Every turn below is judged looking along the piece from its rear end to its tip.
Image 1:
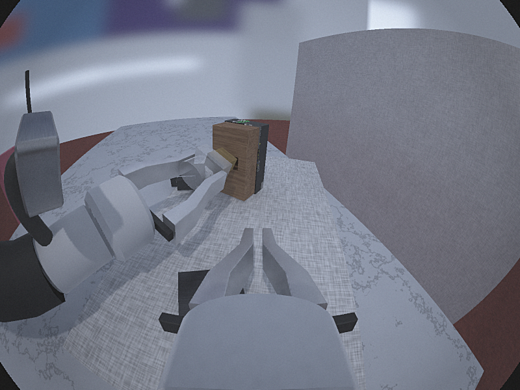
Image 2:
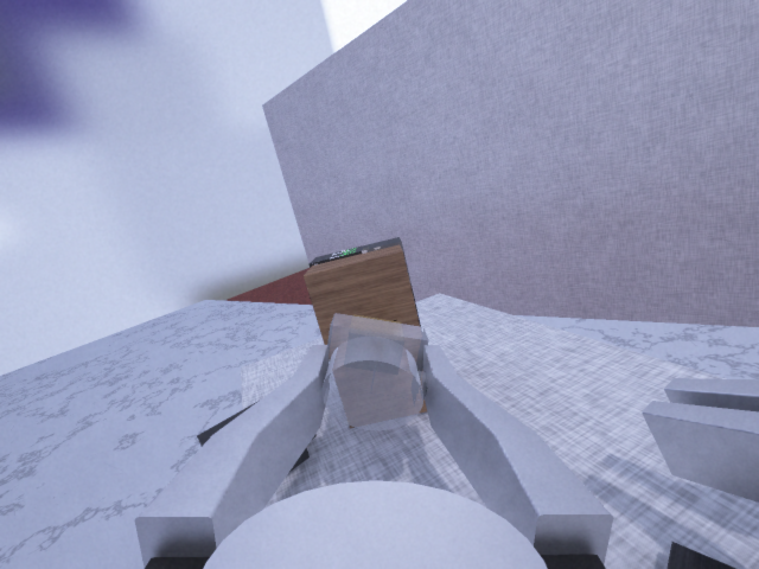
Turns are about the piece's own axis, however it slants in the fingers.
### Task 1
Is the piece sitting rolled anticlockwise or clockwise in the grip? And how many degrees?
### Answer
clockwise, 9.6 deg
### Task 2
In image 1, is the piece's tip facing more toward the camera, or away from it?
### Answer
away
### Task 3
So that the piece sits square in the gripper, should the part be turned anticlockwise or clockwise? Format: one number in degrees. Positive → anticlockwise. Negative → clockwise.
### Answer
9.6
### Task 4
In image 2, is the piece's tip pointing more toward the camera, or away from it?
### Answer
away
